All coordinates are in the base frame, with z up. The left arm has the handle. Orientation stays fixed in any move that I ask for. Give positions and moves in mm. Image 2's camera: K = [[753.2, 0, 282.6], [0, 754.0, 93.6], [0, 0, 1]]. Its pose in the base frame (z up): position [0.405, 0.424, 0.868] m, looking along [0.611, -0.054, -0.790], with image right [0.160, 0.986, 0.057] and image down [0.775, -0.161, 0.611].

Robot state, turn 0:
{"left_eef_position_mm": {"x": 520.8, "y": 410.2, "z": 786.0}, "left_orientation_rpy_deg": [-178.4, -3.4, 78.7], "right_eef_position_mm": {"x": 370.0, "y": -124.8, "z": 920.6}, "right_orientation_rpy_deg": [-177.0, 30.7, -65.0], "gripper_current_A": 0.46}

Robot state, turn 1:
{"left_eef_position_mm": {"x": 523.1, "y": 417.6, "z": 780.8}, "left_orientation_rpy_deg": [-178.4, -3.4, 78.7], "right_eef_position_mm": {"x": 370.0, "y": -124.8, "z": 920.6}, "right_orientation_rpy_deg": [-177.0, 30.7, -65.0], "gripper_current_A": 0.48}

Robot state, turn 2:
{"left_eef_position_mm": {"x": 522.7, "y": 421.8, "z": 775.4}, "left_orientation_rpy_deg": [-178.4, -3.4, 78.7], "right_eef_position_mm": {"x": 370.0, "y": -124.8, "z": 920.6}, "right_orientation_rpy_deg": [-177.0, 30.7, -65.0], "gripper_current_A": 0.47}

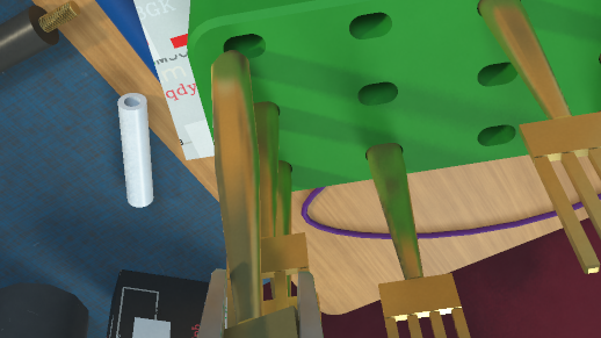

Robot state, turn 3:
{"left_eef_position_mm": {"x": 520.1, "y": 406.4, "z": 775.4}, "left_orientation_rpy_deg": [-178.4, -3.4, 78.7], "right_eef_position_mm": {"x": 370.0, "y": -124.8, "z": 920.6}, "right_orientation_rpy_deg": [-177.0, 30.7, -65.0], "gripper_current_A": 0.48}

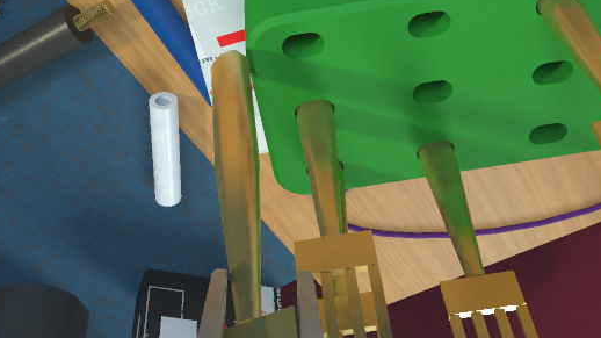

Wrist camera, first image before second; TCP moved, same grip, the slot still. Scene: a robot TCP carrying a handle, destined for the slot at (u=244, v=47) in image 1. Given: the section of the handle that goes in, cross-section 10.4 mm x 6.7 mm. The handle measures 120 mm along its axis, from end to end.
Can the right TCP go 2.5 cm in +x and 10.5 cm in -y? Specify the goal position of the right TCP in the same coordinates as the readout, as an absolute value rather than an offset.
{"x": 395.0, "y": -229.8, "z": 920.6}
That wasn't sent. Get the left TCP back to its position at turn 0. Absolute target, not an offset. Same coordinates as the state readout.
{"x": 520.8, "y": 410.2, "z": 786.0}
